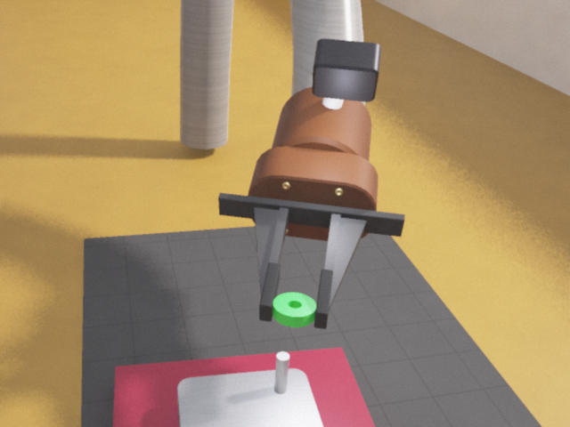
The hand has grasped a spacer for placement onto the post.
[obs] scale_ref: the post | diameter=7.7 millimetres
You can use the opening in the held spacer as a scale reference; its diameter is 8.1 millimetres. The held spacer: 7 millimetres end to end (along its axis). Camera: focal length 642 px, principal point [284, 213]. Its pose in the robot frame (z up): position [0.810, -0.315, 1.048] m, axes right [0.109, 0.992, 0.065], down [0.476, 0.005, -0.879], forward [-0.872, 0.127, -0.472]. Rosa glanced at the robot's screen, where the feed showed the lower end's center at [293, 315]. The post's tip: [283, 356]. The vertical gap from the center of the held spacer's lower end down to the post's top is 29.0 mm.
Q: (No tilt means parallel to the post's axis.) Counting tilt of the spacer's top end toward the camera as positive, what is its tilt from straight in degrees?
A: -3°

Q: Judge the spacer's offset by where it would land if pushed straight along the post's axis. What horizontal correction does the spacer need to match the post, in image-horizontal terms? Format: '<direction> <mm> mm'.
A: left 4.2 mm

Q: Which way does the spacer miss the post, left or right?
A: right

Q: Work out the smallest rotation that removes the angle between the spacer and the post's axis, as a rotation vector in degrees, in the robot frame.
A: [1, 3, 0]

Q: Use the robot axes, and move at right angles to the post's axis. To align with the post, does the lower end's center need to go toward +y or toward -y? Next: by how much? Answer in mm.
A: 4.4 mm -y

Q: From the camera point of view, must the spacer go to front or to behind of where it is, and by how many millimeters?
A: To front, 2.0 mm

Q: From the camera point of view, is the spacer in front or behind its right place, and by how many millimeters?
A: Behind, 2.0 mm

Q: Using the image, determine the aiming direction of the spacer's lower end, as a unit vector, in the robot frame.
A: [0.05, -0.01, -1.00]

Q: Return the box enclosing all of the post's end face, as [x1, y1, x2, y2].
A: [276, 351, 289, 360]

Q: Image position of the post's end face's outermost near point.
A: [282, 360]

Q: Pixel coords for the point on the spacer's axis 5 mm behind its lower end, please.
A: [294, 307]

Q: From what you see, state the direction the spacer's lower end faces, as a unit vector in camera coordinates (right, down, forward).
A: [-0.07, 0.90, 0.43]

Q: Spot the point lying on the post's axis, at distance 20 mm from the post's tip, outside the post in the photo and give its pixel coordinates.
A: [285, 329]

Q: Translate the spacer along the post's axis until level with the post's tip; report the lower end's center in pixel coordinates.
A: [290, 354]

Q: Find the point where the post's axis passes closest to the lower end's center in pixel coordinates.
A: [286, 316]

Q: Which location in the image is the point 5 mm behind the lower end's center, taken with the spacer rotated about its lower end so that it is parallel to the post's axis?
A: [294, 308]
